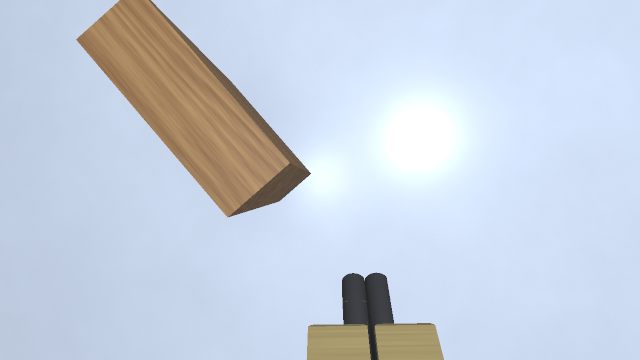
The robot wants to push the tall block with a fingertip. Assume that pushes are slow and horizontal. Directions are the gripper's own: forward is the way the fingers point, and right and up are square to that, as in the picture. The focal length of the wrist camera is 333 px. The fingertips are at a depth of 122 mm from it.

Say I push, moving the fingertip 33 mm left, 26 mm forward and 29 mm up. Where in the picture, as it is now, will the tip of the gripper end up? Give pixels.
(272, 182)

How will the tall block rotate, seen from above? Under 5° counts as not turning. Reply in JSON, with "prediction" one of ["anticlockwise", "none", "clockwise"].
{"prediction": "none"}

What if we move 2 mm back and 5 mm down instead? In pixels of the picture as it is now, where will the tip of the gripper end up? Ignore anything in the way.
(363, 298)

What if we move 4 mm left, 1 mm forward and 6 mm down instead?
(353, 294)

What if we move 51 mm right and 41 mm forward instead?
(467, 204)
